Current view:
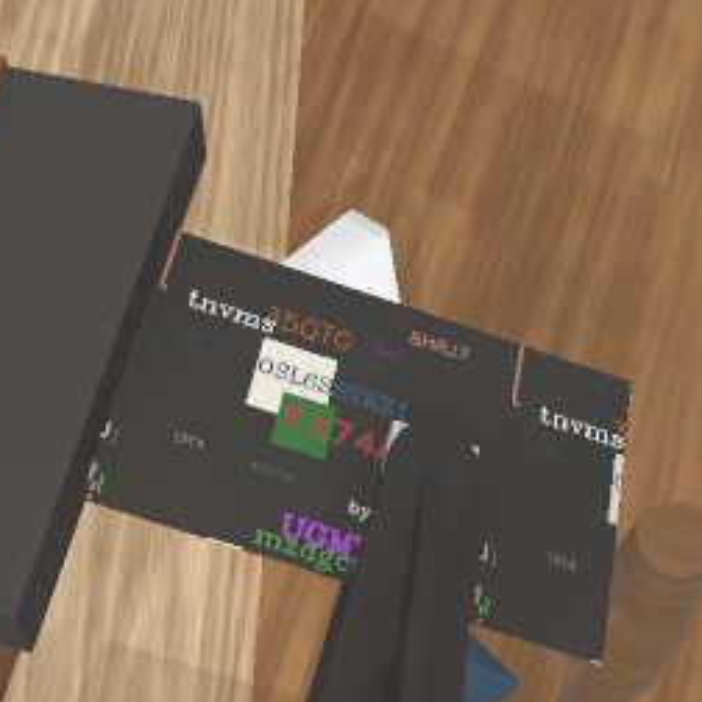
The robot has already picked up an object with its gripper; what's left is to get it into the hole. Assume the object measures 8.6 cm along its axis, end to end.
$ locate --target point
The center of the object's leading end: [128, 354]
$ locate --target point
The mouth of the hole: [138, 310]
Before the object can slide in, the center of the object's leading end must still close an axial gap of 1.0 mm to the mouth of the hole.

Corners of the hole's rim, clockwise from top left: [184, 177], [185, 184], [88, 457], [86, 451]
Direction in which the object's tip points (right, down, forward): [-0.95, -0.31, -0.07]
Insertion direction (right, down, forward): [-0.97, -0.20, 0.14]
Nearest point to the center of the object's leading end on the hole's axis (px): [144, 311]
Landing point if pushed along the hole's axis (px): [122, 353]
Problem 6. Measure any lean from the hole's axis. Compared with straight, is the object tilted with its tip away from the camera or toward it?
It's tilted with its tip toward the camera.
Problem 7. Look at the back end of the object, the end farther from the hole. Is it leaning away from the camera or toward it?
Away
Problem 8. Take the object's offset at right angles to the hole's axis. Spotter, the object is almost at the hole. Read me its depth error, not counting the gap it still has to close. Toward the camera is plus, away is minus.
+4.8 mm
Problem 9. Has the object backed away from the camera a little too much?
No
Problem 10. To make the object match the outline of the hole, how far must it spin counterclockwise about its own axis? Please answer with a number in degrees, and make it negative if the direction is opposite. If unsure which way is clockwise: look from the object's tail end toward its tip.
5
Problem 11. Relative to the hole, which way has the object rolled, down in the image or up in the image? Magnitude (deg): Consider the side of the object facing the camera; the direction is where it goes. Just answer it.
Up, 5°
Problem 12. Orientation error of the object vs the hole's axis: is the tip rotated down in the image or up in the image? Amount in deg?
Up, 6°
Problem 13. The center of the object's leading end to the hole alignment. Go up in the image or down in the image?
Up
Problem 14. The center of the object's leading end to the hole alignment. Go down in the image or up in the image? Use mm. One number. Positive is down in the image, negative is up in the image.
-7.5
